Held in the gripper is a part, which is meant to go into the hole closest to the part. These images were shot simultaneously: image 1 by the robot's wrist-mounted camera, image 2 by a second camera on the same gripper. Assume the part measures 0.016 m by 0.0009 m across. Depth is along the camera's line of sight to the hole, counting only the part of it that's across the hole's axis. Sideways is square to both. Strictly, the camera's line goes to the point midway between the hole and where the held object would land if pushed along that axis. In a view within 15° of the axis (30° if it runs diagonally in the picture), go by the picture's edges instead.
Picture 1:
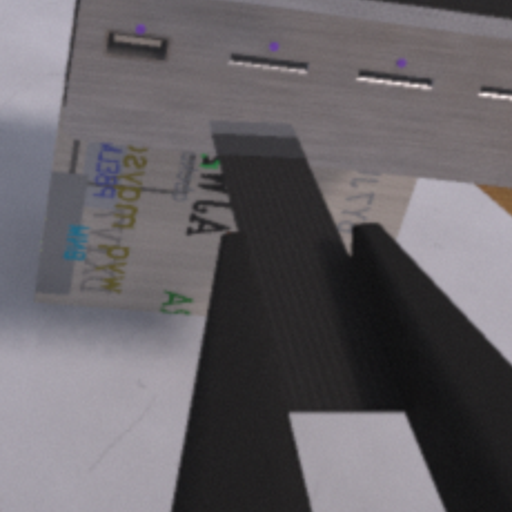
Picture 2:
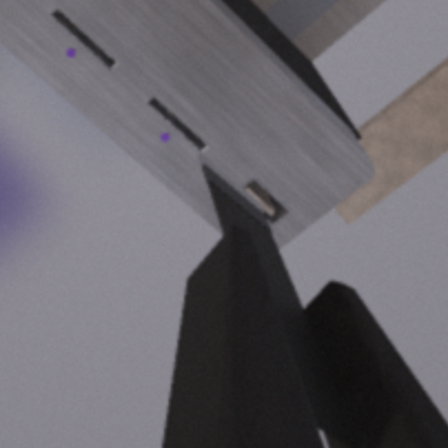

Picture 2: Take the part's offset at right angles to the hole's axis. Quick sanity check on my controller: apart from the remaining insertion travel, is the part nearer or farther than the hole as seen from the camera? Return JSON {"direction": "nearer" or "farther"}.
{"direction": "farther"}

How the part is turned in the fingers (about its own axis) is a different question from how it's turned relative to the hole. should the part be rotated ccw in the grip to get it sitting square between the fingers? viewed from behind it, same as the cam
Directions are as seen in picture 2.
yes

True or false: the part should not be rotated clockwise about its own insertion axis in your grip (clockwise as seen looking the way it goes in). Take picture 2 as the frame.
True

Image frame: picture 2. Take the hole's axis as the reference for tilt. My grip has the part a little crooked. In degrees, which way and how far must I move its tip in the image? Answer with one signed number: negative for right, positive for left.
-2°

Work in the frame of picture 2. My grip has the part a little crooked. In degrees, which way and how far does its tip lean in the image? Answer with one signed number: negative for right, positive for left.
2°

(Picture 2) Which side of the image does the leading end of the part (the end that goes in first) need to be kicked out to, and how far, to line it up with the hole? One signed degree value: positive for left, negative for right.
-2°

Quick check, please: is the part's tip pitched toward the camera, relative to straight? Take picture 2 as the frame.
No

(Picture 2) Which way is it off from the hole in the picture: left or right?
Right
